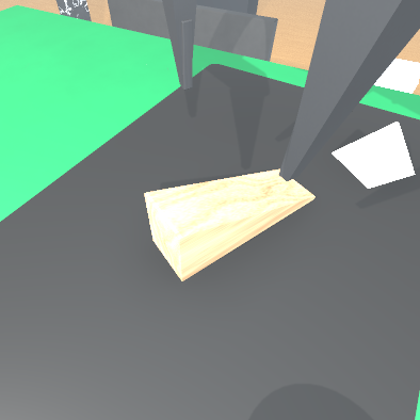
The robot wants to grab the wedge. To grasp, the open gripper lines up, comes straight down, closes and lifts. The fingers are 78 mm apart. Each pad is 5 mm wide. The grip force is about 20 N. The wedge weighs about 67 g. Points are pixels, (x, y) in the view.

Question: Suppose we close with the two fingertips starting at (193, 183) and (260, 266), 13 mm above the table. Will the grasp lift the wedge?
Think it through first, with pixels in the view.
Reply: Way in: clear.
The fingers overlap it by 21 mm from their tips.
Width at the pads: 36 mm
Once gripped, the pads press on it head-on.
Weight: about 67 g
Center of mass: (219, 216), 2 mm horizontally from the middle of where it's gripped
The pads can hold that.
Answer: Yes
